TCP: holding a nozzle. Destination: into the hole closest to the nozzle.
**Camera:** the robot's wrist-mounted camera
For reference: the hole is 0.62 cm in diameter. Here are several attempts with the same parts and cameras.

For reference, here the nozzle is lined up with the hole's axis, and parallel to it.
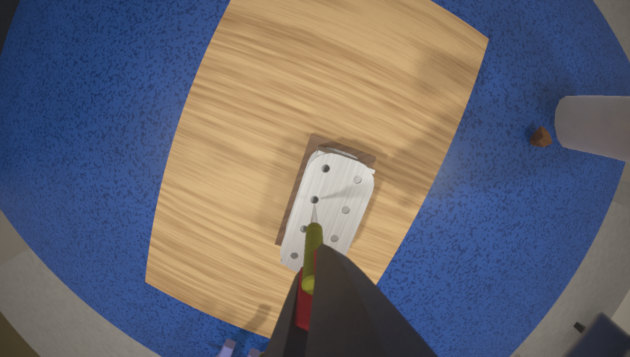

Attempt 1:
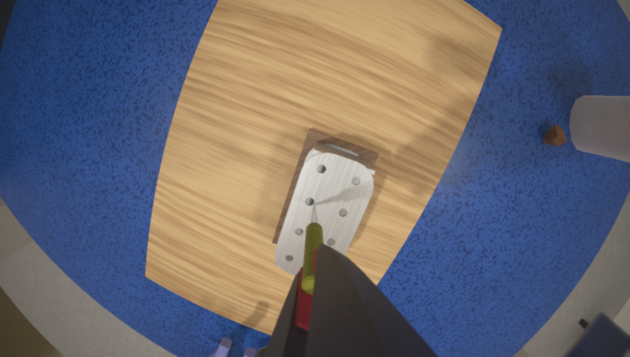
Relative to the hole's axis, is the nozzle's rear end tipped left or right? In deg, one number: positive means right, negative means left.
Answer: 1.8
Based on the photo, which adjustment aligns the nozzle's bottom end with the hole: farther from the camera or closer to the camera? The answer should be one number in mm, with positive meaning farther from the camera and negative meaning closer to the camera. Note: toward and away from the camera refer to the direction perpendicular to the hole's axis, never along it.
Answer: -1.6
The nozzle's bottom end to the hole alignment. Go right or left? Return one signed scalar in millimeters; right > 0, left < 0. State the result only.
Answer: -3.5
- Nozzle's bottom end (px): [314, 204]
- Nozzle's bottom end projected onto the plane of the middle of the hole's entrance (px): [314, 204]

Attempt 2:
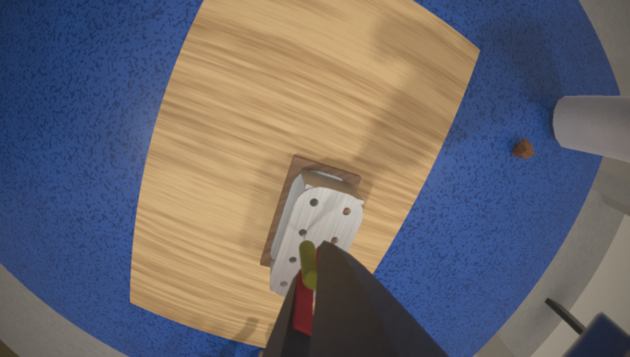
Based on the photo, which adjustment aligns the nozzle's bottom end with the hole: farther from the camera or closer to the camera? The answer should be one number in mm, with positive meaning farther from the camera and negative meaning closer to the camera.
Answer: -0.1
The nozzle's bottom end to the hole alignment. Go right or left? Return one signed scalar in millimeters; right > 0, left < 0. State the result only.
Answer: -0.2
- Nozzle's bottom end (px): [303, 234]
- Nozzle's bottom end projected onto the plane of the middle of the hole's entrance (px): [303, 232]

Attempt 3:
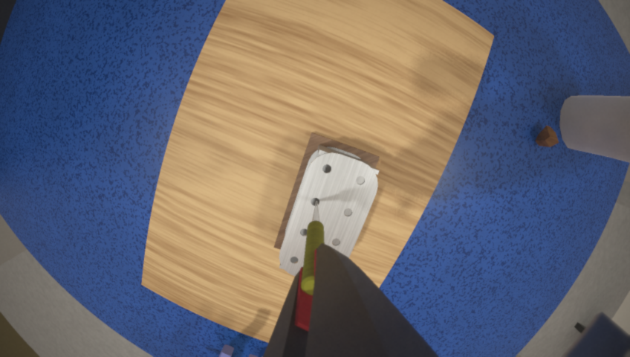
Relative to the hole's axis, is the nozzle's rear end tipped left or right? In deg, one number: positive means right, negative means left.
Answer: -1.0
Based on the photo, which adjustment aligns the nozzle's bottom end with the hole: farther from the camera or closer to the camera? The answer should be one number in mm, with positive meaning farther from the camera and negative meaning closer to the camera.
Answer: 0.9
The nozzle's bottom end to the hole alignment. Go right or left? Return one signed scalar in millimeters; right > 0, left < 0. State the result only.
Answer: -1.0
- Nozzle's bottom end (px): [316, 201]
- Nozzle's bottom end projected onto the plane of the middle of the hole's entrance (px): [316, 200]

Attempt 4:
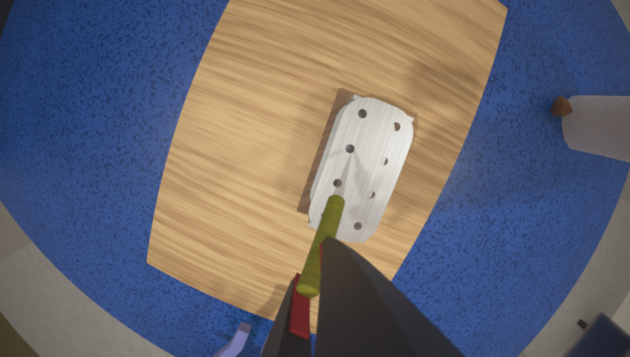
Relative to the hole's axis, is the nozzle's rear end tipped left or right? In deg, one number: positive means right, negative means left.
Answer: -15.4
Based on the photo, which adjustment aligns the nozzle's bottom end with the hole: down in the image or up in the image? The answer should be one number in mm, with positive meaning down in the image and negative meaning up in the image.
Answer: -2.6
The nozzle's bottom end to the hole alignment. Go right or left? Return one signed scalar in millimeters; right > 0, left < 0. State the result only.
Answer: 0.6
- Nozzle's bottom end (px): [350, 154]
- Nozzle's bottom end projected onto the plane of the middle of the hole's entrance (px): [349, 152]

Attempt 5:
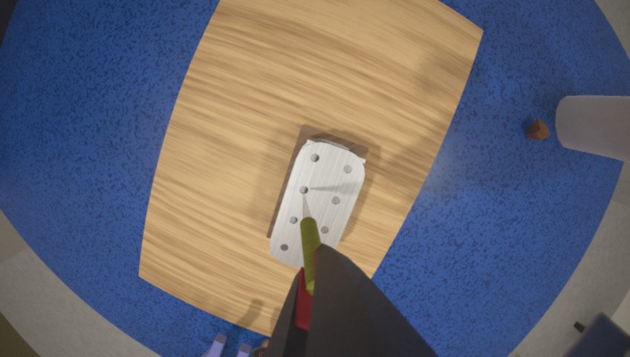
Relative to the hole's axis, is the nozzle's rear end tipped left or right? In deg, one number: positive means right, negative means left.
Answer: 5.5
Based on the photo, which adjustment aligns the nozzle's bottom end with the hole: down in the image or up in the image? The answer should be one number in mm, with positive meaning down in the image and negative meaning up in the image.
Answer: -0.1
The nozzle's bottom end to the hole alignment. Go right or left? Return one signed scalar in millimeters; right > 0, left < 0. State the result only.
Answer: -0.2
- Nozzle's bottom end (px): [303, 194]
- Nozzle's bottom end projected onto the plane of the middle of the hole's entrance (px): [304, 190]

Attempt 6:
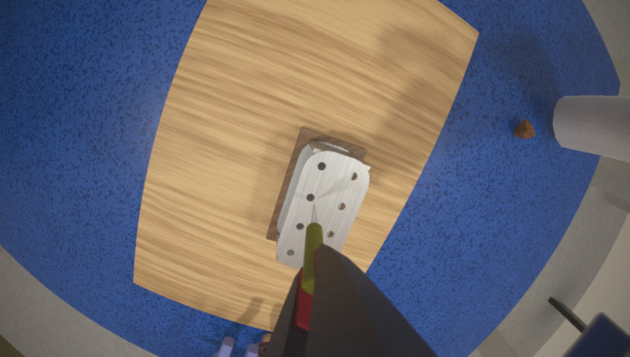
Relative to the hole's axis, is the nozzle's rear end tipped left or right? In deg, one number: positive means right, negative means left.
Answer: -4.9
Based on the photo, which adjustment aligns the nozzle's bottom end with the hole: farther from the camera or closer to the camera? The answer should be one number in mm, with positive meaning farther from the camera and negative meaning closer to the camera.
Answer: -1.6
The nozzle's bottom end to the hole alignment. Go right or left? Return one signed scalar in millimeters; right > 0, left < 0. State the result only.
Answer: -1.4
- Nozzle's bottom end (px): [314, 204]
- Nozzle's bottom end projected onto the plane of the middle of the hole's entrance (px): [312, 199]

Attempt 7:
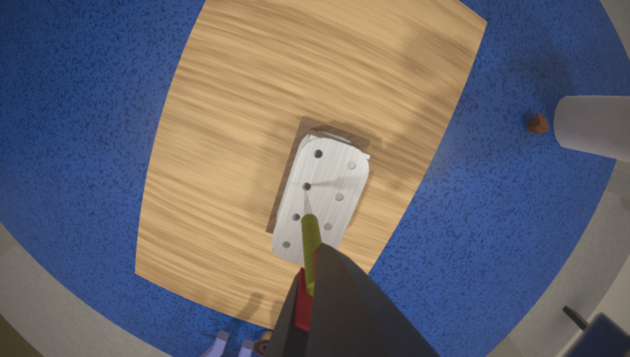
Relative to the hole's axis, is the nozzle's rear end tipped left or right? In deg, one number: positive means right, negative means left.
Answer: 2.4
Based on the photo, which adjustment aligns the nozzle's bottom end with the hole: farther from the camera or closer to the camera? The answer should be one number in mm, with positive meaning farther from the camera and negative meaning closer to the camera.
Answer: 0.7
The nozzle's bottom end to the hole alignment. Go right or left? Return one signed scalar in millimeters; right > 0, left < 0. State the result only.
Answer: 1.1
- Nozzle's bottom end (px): [305, 188]
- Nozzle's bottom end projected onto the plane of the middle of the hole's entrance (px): [305, 185]
